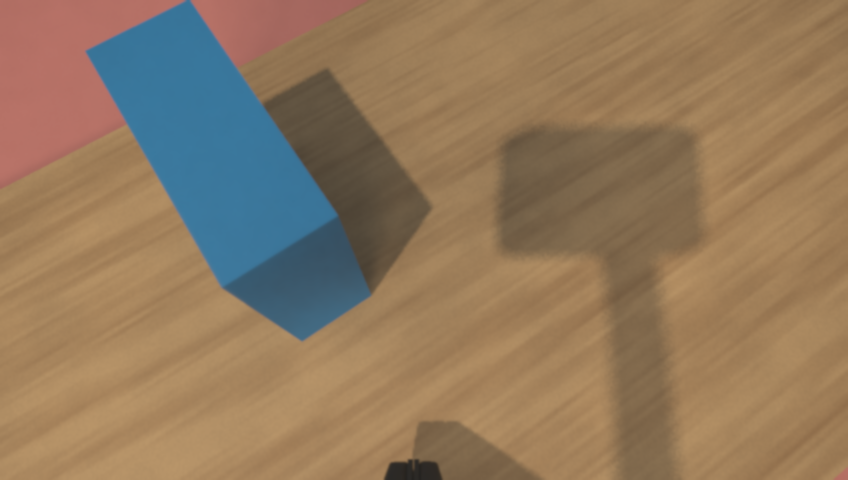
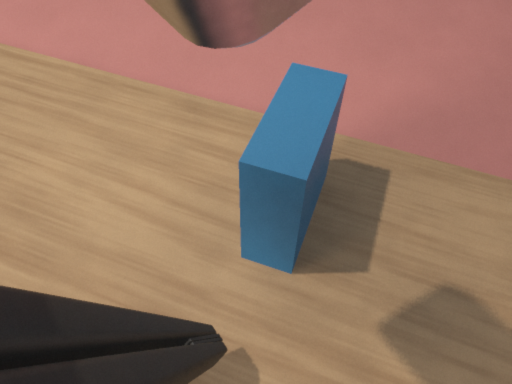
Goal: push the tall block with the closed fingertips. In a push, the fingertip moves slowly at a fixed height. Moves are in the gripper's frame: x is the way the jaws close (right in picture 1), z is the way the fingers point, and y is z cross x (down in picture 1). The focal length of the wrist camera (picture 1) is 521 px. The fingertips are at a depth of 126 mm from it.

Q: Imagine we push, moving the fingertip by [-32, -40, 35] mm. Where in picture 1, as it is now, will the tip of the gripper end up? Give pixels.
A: [297, 264]

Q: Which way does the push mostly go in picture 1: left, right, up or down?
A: up

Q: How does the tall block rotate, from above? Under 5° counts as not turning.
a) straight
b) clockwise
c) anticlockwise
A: a
